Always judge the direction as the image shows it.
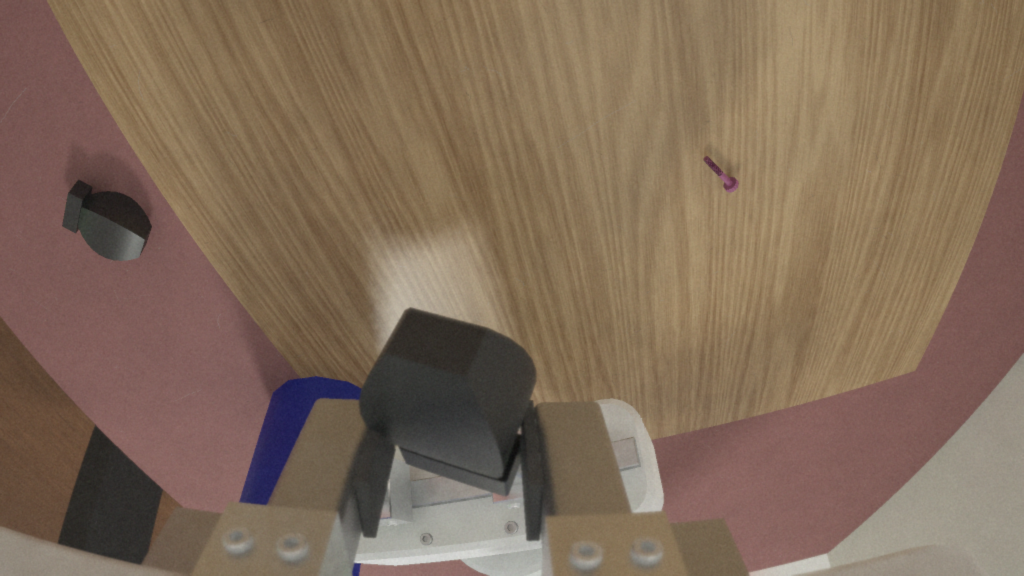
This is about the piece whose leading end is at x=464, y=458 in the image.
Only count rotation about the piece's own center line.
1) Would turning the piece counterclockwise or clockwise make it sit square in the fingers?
Counterclockwise

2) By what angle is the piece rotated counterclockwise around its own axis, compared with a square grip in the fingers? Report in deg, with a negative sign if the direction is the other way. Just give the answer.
-19.9
